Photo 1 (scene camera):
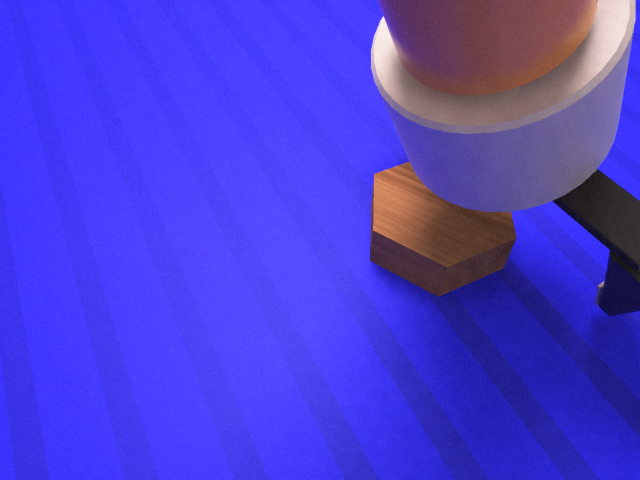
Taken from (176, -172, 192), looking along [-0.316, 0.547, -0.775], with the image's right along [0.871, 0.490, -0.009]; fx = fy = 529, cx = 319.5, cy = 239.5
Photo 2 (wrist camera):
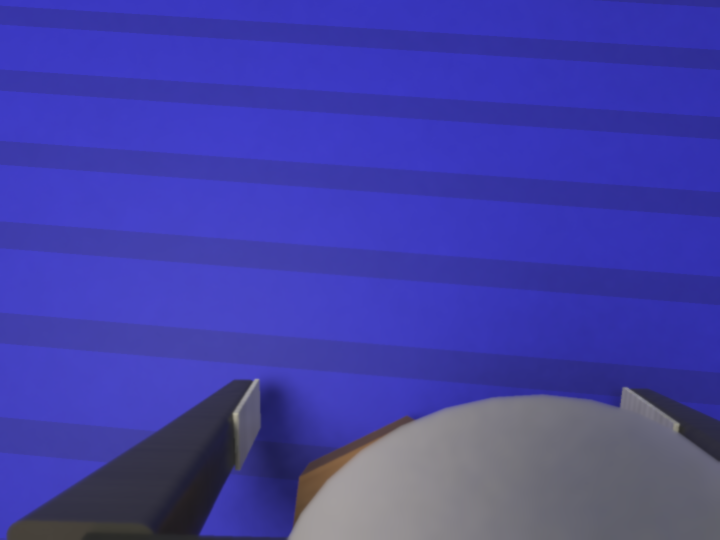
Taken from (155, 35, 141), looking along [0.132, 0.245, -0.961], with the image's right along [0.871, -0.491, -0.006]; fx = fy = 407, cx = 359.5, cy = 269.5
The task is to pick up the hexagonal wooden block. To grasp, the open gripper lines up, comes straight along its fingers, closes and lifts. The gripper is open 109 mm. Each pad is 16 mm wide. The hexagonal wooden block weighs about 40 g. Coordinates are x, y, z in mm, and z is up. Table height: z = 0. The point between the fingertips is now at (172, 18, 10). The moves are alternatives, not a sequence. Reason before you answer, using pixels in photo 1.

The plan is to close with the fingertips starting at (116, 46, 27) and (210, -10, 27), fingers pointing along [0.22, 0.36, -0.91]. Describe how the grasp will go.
Open fingertips: (431, 107) and (602, 256)
Their height above the table: 27 mm
Way in: clear.
Between the pads: nothing. They close 2 mm short of it.
Answer: The fingers miss it, and close on air.

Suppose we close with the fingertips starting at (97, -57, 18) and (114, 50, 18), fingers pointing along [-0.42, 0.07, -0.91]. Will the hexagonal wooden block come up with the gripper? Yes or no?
Open fingertips: (293, 245) and (427, 116)
Their height above the table: 18 mm
Way in: clear.
The fingers overlap it by 8 mm from their tips.
They meet a corner or a slope.
That's too steep for friction to hold.
Answer: No
